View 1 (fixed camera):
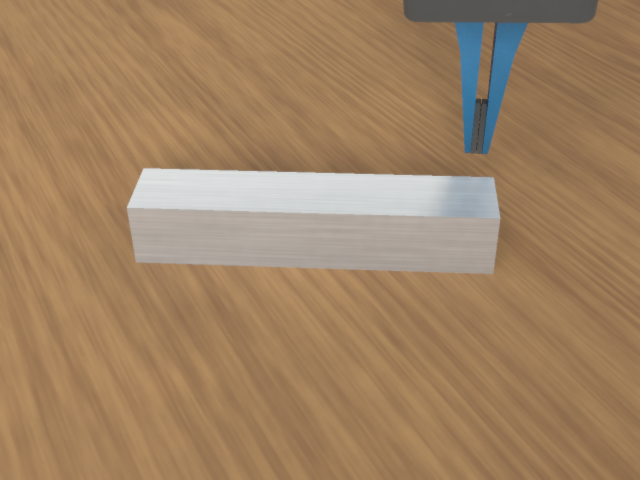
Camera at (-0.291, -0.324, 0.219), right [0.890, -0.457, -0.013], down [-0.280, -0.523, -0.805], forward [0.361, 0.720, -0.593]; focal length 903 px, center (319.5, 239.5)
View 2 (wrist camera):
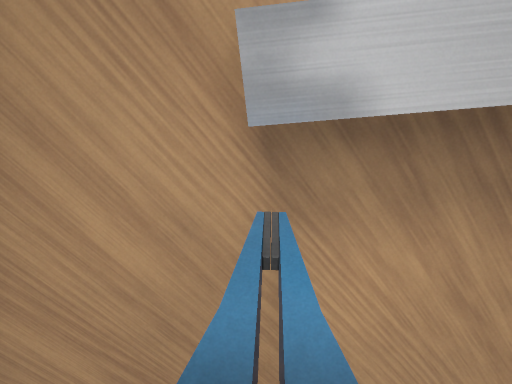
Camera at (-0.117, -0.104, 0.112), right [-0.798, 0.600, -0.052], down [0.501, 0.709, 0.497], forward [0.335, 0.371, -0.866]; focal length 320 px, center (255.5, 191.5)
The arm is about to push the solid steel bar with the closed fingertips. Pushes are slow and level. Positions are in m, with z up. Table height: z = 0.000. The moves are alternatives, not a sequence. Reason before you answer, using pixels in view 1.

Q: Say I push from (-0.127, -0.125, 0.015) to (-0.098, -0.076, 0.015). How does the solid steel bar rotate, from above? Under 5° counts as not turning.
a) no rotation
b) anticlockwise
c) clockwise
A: Center of mass: (314, 219)
Path: (480, 277) to (469, 191)
Looking along the push, its line passes 0.062 m right of the center of mass.
Pushing on the right turns it counterclockwise.
Answer: b

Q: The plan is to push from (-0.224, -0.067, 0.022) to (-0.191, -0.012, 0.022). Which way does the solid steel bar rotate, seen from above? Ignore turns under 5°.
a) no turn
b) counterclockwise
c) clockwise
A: Center of mass: (314, 219)
Path: (166, 254) to (198, 161)
Looking along the push, its line passes 0.051 m left of the center of mass.
Pushing on the left turns it clockwise.
Answer: c

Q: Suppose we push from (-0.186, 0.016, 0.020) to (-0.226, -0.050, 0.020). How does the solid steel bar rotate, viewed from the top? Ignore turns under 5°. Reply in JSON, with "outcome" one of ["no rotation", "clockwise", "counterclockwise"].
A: Center of mass: (314, 219)
Path: (187, 133) to (148, 236)
Looking along the push, its line passes 0.060 m right of the center of mass.
Pushing on the right turns it counterclockwise.
Answer: {"outcome": "counterclockwise"}
